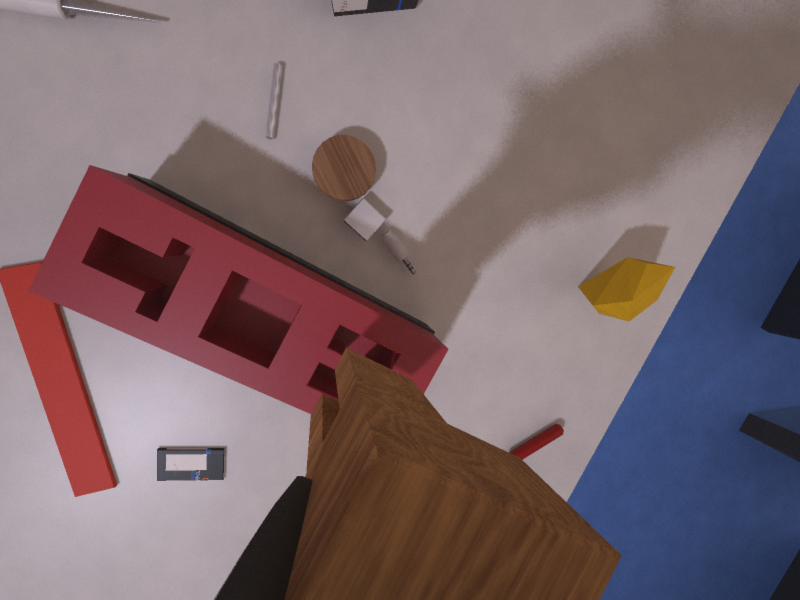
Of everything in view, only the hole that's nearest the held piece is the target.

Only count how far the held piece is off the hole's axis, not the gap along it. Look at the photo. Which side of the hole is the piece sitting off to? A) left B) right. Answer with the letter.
B

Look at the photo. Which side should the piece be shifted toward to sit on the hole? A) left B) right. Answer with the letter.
A

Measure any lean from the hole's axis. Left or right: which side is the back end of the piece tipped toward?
Right

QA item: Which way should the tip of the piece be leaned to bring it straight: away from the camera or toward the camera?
The tip should be leaned 4° toward the camera.

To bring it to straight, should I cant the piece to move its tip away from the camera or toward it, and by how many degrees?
Tip toward the camera, 4°

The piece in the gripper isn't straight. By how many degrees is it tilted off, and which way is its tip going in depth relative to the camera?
4°, tip away from the camera

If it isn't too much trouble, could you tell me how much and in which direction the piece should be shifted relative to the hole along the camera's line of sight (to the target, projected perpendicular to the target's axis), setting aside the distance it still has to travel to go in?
1.4 mm toward the camera
